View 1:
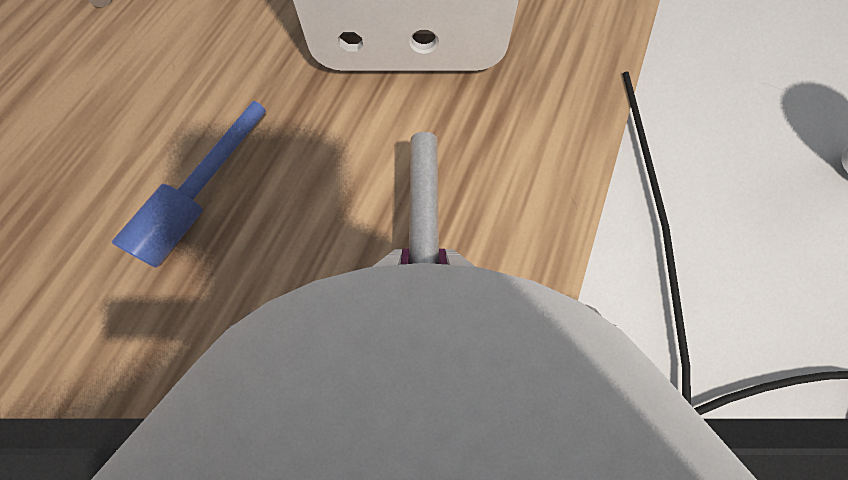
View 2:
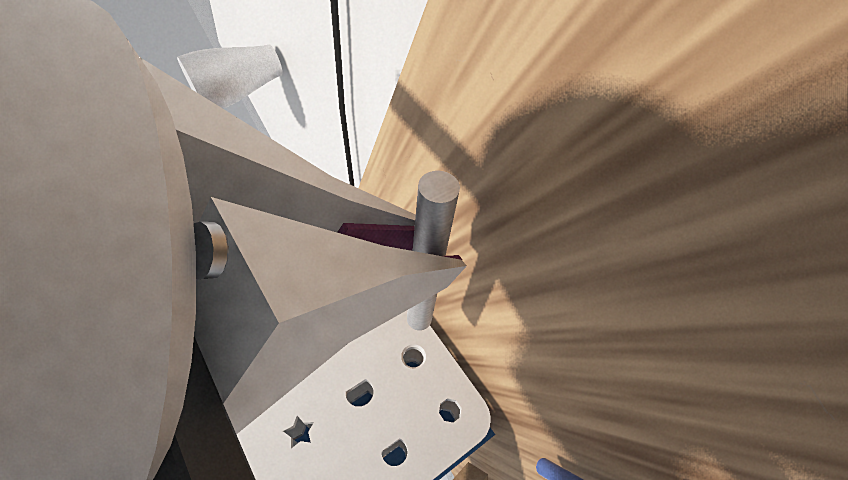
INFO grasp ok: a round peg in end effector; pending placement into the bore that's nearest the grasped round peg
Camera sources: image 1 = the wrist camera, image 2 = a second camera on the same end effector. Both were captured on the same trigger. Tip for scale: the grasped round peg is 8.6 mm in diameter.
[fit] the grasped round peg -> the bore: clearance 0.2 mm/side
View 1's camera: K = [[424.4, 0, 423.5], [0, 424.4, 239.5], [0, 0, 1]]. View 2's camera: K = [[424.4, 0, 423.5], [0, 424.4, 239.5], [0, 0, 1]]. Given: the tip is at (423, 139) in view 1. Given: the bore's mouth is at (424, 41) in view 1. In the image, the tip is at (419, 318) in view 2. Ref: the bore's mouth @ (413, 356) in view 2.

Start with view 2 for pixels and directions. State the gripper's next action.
It's lined up and straight, so push it straight in.
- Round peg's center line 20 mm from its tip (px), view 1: (423, 195)
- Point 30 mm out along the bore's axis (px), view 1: (424, 110)
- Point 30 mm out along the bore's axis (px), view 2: (417, 330)
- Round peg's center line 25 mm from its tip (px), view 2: (424, 285)
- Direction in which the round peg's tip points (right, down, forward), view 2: [-0.07, 0.54, 0.84]
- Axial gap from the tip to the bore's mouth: 41.5 mm
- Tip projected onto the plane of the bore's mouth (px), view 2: (413, 356)
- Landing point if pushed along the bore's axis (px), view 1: (423, 41)
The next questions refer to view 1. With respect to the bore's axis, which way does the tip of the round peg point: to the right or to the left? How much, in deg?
0 deg
